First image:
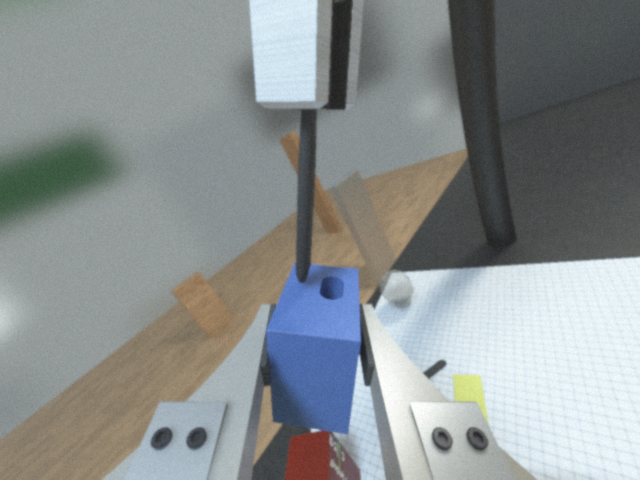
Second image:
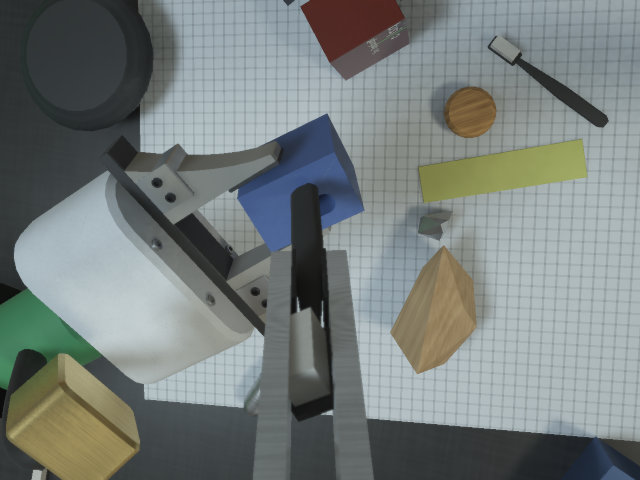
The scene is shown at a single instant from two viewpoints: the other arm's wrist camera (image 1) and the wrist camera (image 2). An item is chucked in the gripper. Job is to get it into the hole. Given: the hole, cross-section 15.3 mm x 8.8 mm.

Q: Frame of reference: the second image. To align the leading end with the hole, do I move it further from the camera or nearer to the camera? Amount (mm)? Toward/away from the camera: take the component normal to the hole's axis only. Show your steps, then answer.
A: The second image: leading end at x=304, y=188, hole at x=316, y=207
The first image: leading end at x=303, y=278, hole at x=332, y=287
Let g be the gap along the axis, d the offset away from the second image's camera, and s the offset to the right in the second image
s ≈ -4.3 mm
In the second image it looks -7.9 mm out along the axis: 0.46 g + 0.89 d + 0.02 s = -7.9
In the first image it looks 2.6 mm out along the axis: 0.83 g - 0.23 d + 0.51 s = 2.6
Solving: g = 2.9 mm, d = -10.3 mm
=> further, 10.3 mm
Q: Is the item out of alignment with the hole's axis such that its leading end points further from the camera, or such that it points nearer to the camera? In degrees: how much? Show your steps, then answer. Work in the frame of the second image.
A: Leading end at x=304, y=188
50 mm back along its center line: x=308, y=262
If it were straight, that would be at x=308, y=258
The difference has a component of 4.3 px further from the camera
At about 2.73 px/mm, that's 4.3 / 2.73 = 1.6 mm
Its rear end leans asin(1.6 / 50) = 2° that way, so its leading end points nearer to the camera
=> nearer, 2°
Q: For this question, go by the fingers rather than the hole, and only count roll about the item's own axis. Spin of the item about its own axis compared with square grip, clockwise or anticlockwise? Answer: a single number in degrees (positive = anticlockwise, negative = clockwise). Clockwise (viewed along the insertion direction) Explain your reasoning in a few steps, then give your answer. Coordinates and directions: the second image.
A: Across its leading end, its midline runs from x=296, y=191 to x=311, y=184
Square in the fingers, that would run from x=295, y=188 to x=312, y=187
So it's rolled about 24° anticlockwise
=> +24
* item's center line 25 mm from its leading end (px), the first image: x=305, y=216
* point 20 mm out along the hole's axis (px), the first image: x=335, y=239
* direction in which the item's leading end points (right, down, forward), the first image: [-0.05, 0.90, 0.44]
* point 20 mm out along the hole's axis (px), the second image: x=319, y=232
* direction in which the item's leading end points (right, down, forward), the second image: [-0.05, -0.53, 0.85]
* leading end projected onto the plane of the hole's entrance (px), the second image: x=303, y=184
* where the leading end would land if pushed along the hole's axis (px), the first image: x=303, y=284
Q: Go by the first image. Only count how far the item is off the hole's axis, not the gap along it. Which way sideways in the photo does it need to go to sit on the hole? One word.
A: right
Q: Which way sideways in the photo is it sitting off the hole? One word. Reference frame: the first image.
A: left
